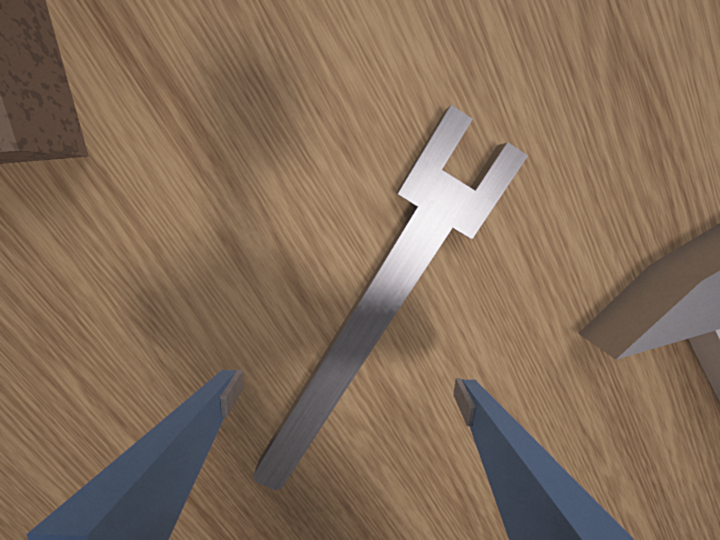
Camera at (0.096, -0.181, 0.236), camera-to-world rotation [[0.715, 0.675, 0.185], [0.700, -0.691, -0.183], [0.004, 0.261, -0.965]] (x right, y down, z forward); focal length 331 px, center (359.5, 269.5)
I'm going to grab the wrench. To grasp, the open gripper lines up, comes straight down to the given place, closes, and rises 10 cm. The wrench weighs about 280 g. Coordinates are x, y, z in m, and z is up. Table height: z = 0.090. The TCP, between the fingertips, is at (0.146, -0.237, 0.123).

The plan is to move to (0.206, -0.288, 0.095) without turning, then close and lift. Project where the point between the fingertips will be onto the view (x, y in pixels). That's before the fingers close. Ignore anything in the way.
(366, 480)

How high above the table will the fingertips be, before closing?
0.005 m

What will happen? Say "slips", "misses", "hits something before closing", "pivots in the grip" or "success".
hits something before closing

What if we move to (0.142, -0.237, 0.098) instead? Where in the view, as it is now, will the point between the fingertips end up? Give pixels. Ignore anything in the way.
(343, 344)

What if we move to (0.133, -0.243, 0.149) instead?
(303, 416)

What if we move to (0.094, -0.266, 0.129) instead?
(188, 352)
